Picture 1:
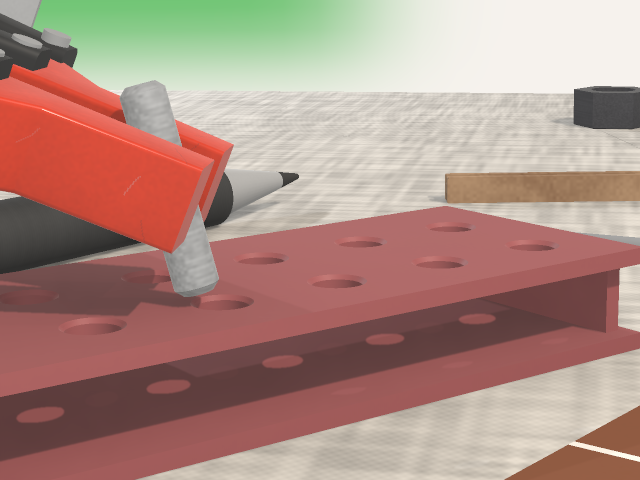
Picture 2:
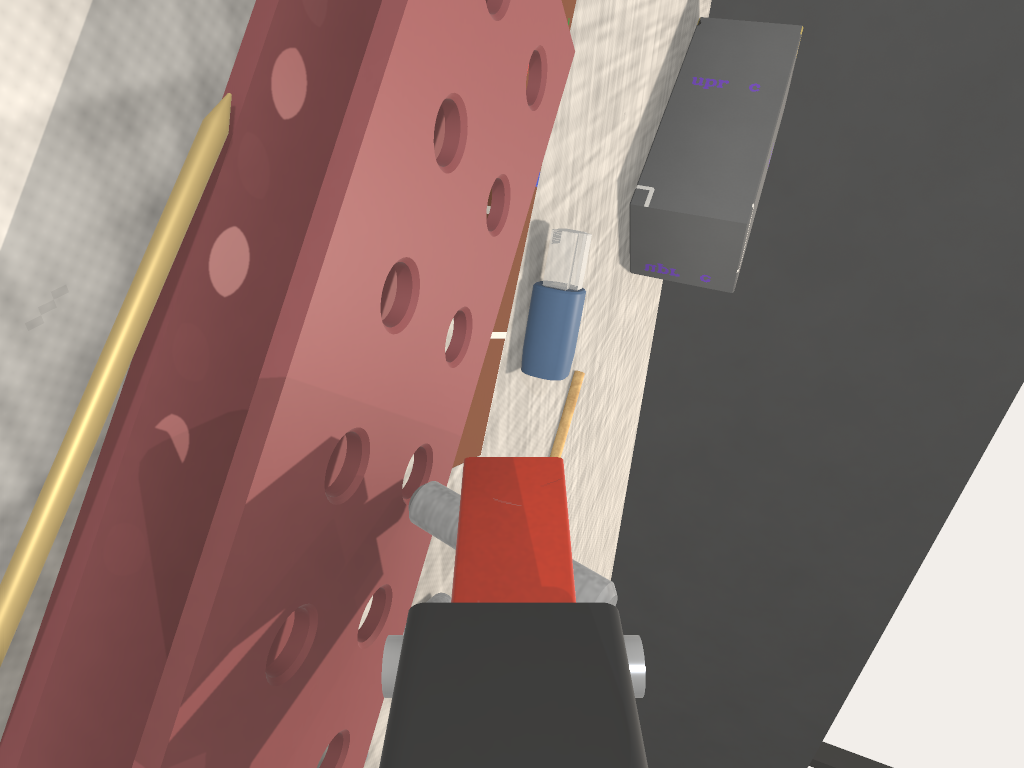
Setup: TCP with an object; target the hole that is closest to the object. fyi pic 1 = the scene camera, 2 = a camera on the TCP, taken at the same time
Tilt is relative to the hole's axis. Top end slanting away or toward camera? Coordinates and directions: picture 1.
away

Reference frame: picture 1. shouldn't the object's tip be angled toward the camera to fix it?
no

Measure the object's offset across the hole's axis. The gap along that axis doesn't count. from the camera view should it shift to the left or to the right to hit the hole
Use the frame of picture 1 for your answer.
to the right

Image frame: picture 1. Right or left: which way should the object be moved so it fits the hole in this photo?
right

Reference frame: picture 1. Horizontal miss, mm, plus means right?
-3.3 mm

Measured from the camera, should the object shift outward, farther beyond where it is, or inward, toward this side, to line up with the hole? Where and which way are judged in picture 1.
Outward

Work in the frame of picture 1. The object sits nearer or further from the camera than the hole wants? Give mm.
Nearer, 0.6 mm.

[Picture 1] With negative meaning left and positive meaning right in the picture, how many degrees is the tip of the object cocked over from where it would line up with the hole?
14°

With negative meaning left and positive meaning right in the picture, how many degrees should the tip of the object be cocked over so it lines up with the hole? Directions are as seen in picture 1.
-14°
